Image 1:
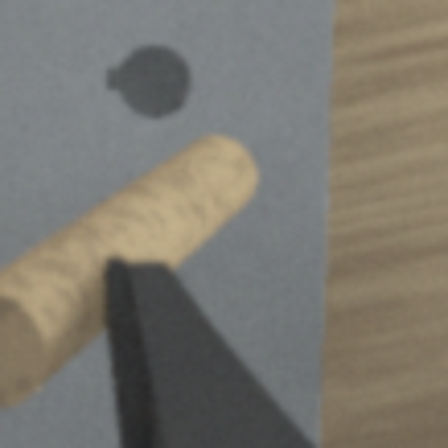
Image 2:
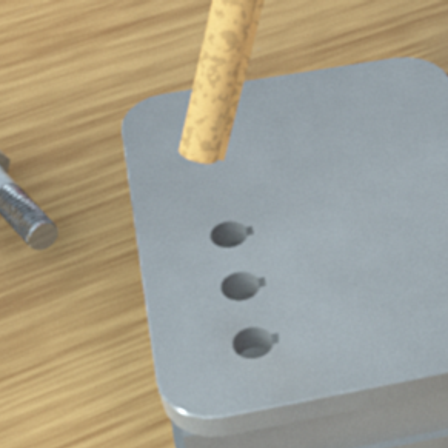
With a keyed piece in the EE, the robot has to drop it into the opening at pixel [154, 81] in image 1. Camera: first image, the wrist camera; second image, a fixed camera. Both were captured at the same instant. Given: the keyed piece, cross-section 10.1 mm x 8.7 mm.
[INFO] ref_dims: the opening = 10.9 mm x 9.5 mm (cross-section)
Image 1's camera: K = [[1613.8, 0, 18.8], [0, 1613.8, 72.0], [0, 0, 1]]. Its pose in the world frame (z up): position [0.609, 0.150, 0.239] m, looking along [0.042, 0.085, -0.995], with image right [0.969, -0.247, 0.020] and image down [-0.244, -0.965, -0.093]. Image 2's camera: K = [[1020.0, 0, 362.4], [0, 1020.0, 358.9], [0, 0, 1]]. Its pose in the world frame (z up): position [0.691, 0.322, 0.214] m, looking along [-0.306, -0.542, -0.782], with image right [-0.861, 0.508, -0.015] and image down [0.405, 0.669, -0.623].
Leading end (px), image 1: [216, 175]
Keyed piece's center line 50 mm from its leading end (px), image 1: [54, 300]
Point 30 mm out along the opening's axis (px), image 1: [182, 57]
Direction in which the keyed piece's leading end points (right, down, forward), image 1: [0.37, -0.14, 0.92]
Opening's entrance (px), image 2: [240, 286]
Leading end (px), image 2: [198, 154]
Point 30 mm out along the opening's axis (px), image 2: [225, 192]
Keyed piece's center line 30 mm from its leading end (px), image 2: [229, 24]
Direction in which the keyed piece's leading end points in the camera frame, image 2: [-0.30, 0.81, 0.50]
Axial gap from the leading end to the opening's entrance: 31.0 mm
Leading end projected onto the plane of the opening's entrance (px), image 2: [215, 252]
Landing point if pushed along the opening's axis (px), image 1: [182, 182]

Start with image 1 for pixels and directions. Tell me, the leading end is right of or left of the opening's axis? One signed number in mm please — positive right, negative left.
3.5

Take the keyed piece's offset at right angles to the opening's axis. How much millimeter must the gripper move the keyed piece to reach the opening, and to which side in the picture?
3.5 mm to the left

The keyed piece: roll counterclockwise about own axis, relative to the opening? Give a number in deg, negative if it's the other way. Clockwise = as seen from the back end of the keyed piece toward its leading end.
3

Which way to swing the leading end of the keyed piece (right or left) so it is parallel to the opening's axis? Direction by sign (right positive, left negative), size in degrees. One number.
-23

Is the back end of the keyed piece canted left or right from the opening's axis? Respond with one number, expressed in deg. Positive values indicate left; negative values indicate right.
23

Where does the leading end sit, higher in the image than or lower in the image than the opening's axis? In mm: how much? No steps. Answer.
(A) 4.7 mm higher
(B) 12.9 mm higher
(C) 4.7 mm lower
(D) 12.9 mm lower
D

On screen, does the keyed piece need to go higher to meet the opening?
Yes

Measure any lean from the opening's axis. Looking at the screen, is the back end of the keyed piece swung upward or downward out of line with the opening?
downward

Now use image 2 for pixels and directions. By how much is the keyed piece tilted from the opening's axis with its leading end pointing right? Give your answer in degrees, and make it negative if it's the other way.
-22

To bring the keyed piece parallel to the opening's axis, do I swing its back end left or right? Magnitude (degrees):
Left, 22°

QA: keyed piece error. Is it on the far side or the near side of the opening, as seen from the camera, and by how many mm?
Far side, 12.6 mm

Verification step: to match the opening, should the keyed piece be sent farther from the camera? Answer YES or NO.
NO
